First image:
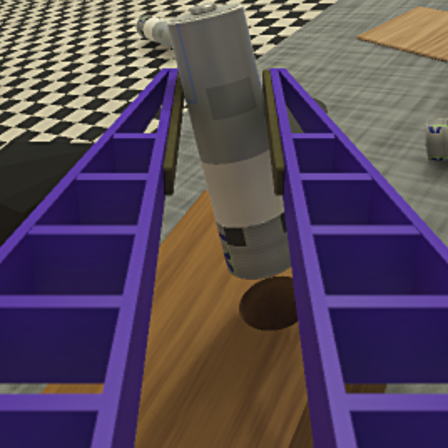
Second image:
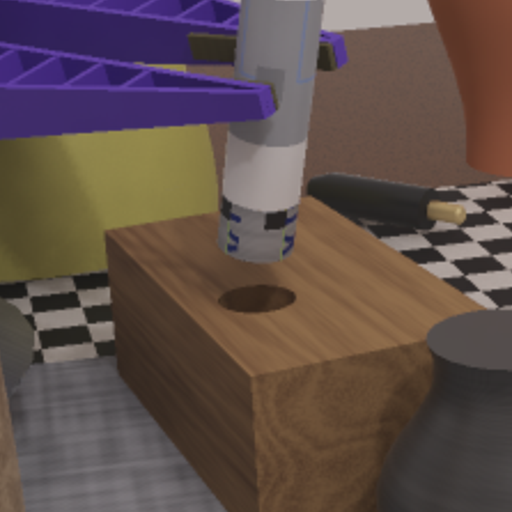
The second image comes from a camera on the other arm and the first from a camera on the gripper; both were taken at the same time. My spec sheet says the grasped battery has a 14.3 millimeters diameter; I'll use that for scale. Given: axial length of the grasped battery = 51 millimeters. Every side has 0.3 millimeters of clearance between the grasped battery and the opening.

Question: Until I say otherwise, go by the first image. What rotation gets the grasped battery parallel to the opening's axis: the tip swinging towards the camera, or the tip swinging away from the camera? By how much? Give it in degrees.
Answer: Away, 12°
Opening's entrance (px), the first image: [275, 302]
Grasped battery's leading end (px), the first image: [263, 261]
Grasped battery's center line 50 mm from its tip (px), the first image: [204, 12]
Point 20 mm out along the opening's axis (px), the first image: [253, 221]
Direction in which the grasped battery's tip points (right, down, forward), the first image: [0.23, 0.96, 0.17]
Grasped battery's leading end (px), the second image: [255, 246]
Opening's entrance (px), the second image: [257, 298]
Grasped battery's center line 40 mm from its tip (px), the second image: [278, 41]
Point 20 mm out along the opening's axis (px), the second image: [251, 197]
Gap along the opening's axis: 10.4 mm
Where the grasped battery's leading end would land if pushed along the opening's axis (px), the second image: [258, 298]
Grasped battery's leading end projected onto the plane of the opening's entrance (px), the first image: [274, 301]
